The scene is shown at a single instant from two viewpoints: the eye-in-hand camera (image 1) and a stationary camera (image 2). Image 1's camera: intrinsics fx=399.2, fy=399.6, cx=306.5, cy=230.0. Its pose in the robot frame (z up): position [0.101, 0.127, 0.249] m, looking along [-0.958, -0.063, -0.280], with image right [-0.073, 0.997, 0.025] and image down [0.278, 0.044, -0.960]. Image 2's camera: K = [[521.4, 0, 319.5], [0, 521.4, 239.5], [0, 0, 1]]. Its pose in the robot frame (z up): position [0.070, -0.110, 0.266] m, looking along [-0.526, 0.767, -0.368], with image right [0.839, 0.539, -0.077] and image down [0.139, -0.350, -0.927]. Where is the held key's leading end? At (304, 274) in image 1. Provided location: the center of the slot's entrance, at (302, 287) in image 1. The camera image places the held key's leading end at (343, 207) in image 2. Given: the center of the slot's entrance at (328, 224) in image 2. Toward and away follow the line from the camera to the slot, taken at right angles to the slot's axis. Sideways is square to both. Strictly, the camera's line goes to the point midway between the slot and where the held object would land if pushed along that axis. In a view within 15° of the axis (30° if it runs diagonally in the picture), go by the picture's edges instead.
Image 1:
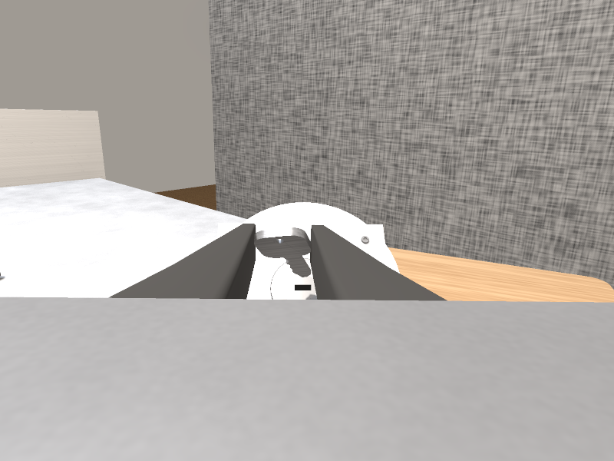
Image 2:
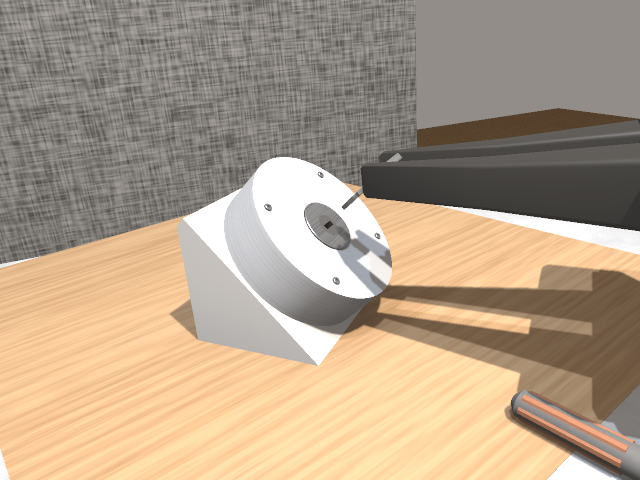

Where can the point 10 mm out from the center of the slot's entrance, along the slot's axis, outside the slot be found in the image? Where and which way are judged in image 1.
(304, 280)
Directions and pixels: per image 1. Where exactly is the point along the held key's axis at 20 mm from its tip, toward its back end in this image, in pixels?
(293, 258)
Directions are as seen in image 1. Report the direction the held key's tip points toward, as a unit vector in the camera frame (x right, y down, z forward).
[0.22, 0.42, 0.88]
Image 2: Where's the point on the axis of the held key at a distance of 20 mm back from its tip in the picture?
(364, 188)
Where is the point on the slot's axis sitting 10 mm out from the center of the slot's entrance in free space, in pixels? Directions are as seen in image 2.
(340, 213)
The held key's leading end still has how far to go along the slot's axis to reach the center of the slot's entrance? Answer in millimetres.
14.4 mm
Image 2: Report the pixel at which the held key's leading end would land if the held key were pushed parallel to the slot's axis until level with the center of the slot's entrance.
(327, 223)
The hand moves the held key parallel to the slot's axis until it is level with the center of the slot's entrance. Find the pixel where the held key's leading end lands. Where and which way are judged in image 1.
(302, 285)
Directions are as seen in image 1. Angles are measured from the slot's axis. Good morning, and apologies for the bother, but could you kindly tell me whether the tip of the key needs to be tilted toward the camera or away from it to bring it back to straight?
Toward
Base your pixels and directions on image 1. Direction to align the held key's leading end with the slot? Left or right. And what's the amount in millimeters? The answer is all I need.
0.2 mm right
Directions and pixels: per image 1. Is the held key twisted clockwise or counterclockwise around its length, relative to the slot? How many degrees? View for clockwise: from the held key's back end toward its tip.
1° clockwise
